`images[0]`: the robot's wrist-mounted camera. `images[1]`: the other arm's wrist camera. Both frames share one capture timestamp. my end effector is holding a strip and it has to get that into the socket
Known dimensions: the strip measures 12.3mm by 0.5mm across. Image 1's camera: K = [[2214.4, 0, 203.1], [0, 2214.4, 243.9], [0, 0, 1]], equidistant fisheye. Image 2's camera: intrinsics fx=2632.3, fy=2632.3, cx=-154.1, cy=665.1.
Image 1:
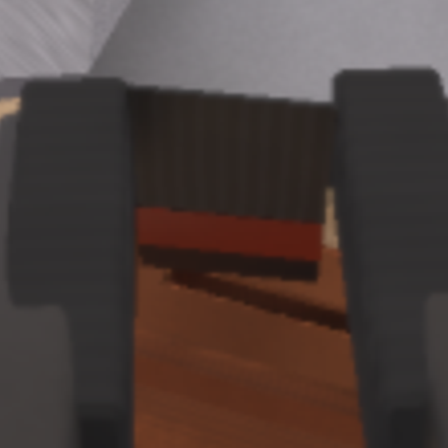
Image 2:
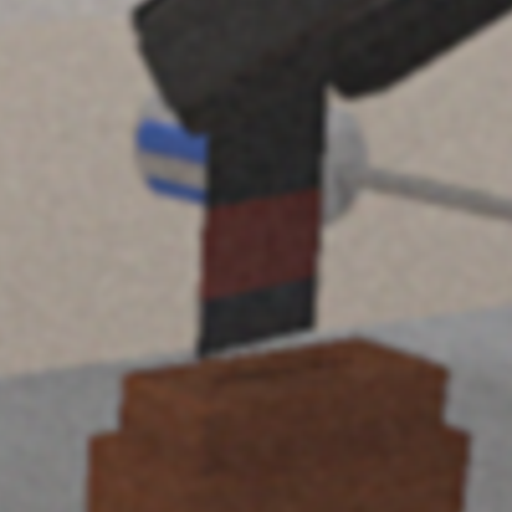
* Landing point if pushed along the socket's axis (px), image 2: (254,370)
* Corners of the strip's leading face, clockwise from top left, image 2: (195,357), (310,329), (315,330), (200,358)
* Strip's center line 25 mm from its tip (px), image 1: (232,109)
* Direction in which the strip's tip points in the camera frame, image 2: [0.00, 0.94, 0.35]

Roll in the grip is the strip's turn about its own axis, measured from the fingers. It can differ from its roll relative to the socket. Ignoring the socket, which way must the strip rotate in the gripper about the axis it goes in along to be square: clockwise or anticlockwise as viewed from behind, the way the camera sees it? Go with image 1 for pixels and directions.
anticlockwise

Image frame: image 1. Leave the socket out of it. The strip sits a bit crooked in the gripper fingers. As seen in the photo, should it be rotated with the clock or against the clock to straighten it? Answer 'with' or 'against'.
against
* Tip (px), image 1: (229,271)
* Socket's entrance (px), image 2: (287,368)
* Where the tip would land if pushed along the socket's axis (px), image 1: (229,281)
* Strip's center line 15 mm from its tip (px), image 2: (268,123)

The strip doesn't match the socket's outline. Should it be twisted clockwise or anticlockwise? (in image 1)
clockwise

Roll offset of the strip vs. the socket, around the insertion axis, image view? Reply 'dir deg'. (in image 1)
ccw 11
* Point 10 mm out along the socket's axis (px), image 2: (298,224)

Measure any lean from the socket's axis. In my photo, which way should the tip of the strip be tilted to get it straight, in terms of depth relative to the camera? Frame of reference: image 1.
Away from the camera

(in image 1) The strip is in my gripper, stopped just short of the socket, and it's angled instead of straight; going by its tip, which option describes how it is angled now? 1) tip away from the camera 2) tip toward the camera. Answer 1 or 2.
2
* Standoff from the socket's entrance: 2 mm
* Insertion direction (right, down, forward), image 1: [0.01, 0.36, 0.93]

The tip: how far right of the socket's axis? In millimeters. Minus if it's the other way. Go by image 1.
-2
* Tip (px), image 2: (256,343)
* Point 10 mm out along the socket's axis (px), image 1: (262,245)

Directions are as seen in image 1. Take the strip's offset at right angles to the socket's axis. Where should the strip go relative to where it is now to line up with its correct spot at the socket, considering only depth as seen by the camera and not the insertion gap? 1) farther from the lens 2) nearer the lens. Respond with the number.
2

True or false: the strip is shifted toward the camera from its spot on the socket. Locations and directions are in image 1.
False

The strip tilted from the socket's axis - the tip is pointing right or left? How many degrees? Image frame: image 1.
0°
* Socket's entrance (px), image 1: (260,297)
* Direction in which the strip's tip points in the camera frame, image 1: [0.00, 0.39, 0.92]

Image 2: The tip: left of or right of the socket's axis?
Left

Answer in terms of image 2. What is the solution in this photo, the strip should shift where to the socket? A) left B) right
B

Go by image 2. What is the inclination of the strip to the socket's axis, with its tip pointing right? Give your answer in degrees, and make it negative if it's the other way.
+1
